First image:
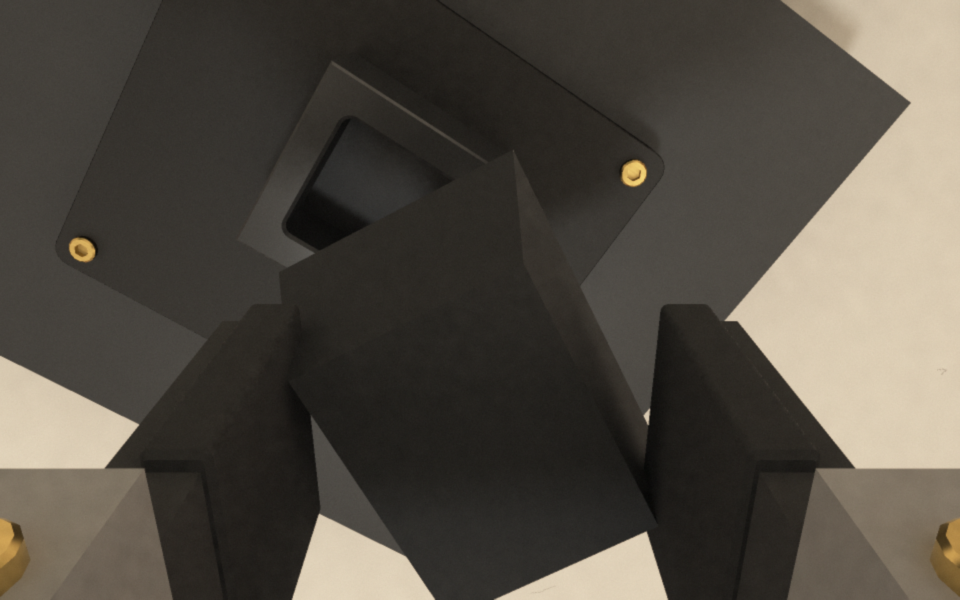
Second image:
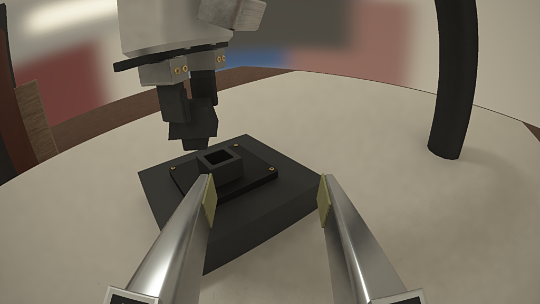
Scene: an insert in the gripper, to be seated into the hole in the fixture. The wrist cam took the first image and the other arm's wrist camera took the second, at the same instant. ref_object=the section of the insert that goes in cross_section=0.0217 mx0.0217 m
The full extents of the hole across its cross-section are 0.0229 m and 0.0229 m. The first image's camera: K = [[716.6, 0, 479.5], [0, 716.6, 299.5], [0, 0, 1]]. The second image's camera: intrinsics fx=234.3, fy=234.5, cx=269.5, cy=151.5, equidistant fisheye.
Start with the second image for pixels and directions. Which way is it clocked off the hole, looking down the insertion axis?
Clockwise
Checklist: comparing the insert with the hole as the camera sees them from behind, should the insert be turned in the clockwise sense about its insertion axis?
No
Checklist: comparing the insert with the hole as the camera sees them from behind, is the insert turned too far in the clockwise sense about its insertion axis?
Yes
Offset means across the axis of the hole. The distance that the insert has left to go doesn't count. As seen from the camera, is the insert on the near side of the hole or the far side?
near
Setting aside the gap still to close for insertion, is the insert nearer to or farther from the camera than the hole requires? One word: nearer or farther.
nearer
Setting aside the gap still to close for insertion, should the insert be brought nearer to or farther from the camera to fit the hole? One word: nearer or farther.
farther
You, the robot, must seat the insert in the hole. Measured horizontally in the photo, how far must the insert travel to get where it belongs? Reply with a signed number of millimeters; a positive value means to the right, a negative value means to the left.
+18.0 mm
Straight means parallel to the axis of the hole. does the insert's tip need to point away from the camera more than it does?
no
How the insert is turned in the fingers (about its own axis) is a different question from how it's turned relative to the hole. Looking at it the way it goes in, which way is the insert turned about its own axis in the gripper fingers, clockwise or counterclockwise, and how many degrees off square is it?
27.1° counterclockwise
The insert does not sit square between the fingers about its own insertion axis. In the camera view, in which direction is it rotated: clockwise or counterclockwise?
Counterclockwise
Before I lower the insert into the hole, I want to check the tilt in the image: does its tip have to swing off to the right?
Yes
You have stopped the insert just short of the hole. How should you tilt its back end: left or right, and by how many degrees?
Left, 1.5°
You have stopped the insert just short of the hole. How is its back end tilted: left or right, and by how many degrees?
Right, 1.5°
